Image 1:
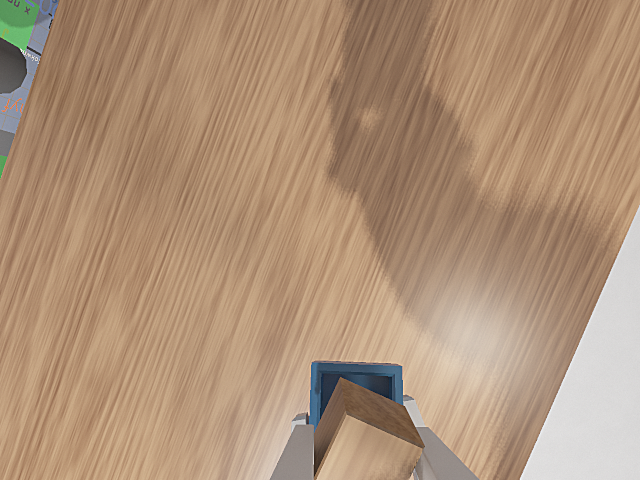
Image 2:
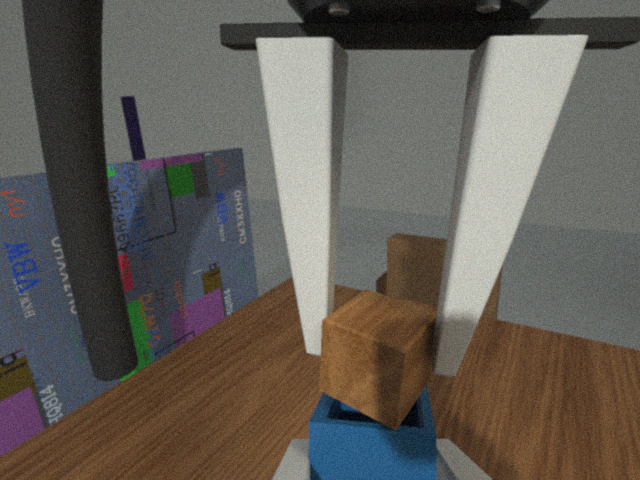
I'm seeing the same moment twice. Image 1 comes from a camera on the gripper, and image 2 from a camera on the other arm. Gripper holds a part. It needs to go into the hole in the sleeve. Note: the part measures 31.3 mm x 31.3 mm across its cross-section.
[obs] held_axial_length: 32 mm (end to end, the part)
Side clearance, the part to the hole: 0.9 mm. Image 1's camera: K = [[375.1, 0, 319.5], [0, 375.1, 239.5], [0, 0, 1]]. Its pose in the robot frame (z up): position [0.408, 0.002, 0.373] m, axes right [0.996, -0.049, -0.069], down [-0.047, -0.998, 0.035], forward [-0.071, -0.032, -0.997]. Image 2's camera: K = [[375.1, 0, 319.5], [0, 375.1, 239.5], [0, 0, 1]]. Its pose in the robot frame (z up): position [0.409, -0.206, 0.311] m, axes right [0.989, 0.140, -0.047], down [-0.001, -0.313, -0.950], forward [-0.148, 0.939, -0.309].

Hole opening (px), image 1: (355, 413)
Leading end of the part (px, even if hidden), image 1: (357, 422)
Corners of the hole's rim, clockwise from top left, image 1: (321, 373), (392, 376), (393, 456), (318, 451)
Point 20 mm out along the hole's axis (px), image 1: (356, 421)
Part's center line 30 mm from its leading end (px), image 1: (366, 466)
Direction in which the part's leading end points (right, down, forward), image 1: [-0.01, -0.03, 1.00]
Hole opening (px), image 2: (374, 400)
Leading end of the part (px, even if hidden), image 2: (375, 386)
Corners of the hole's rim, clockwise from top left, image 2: (339, 381), (415, 387), (420, 425), (325, 416)
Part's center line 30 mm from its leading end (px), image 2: (382, 318)
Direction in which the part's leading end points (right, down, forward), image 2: [-0.03, 0.95, 0.32]
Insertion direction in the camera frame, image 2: [0.00, 1.00, 0.01]
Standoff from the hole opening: 7 mm
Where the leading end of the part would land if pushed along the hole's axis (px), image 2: (375, 404)
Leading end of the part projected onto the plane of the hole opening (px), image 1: (357, 420)
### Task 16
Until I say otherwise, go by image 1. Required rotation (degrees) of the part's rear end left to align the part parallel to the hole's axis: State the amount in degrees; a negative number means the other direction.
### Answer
4.8
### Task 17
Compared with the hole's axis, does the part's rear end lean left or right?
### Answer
Right
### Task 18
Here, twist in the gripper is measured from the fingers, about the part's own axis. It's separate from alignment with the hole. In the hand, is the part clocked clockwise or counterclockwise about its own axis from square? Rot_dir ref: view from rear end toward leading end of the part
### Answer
Clockwise
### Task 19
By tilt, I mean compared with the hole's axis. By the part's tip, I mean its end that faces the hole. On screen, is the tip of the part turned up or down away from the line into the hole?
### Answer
up
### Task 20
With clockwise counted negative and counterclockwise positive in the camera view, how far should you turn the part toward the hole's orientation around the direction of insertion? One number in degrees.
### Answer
+23.3°
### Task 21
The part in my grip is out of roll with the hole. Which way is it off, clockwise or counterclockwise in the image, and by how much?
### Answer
Clockwise, by 23.3°.
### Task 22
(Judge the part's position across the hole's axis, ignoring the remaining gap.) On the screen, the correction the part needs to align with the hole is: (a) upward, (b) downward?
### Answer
(a) upward
